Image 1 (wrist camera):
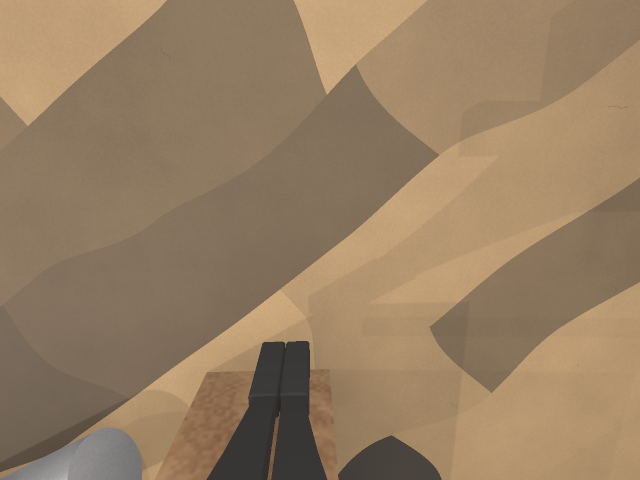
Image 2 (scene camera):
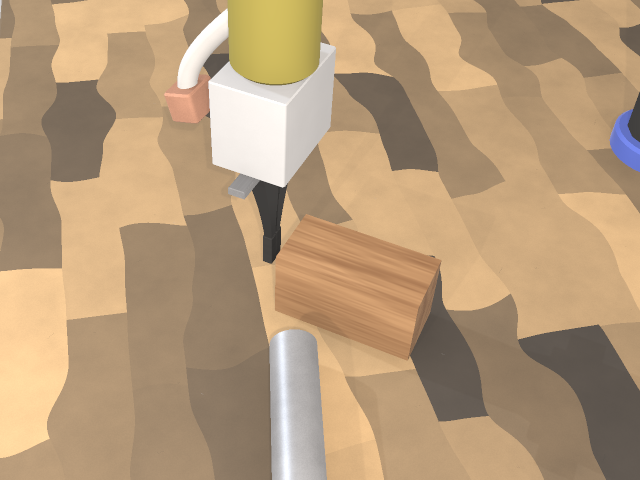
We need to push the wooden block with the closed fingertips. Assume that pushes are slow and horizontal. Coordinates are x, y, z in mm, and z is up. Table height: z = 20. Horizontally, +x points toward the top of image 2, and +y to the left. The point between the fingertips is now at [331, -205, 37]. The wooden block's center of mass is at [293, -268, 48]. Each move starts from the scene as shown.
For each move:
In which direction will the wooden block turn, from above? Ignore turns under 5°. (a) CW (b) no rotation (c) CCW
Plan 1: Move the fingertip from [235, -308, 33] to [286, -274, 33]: c
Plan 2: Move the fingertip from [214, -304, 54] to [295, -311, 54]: c
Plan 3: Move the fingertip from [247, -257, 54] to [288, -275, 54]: c
